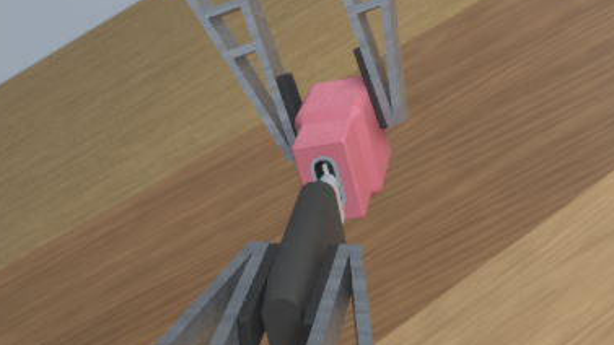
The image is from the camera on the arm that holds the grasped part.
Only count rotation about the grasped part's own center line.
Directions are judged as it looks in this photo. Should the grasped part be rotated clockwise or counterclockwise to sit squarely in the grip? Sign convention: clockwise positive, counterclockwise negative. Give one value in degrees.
9
